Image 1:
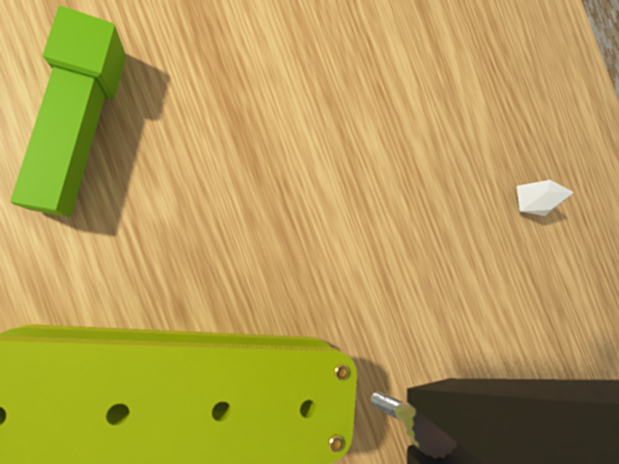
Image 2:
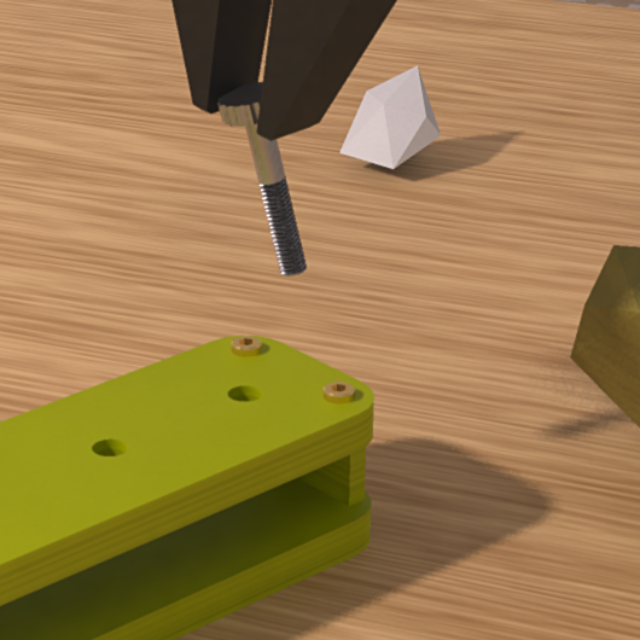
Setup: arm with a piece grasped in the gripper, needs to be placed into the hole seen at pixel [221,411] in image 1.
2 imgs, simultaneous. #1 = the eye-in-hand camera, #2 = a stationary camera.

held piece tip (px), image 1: (377, 399)
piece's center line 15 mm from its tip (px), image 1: (405, 412)
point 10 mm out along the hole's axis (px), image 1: (223, 430)
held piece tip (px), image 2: (294, 271)
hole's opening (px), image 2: (110, 447)
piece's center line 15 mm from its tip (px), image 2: (270, 172)
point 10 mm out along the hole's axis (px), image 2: (108, 380)
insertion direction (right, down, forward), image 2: [0.03, 0.88, 0.47]
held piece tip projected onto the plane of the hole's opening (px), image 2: (293, 346)
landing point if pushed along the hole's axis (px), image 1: (357, 384)
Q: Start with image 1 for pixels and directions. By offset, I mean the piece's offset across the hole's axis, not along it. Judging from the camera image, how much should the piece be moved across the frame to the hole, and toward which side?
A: 39.1 mm toward the left
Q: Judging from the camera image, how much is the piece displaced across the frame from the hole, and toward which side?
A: 39.1 mm toward the right
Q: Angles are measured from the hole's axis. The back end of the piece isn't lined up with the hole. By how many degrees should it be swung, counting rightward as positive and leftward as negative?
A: +7°
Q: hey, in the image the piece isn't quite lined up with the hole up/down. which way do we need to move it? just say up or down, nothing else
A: down
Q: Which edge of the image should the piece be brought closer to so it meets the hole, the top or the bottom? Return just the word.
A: bottom
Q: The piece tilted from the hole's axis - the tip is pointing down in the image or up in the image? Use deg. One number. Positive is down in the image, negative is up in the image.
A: +11
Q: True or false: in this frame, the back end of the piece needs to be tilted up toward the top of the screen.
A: False
